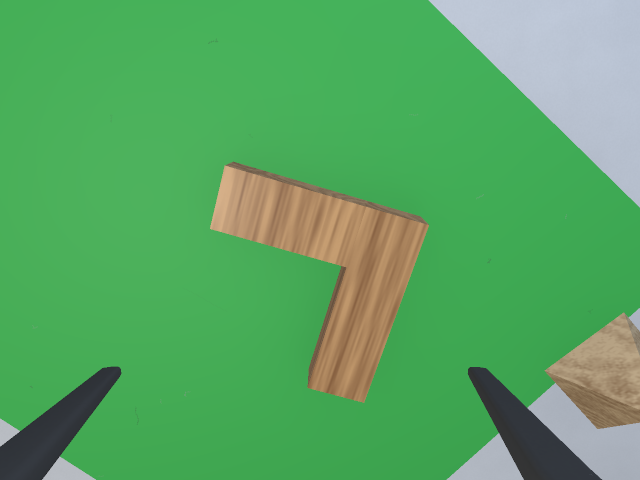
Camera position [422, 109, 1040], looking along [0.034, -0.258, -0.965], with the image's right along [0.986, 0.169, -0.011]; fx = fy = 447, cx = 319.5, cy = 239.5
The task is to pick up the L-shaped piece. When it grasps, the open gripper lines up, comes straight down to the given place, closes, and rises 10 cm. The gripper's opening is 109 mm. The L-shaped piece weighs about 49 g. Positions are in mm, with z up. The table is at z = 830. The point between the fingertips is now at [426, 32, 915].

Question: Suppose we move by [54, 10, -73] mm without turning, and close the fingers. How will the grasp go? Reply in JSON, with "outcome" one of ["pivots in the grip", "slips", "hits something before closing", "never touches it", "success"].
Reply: {"outcome": "success"}

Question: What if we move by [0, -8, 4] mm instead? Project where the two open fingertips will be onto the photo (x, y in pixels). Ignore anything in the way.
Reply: [113, 401] and [465, 402]

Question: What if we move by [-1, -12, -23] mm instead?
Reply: [143, 365] and [437, 366]

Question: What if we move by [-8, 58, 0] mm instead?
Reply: [103, 187] and [492, 185]
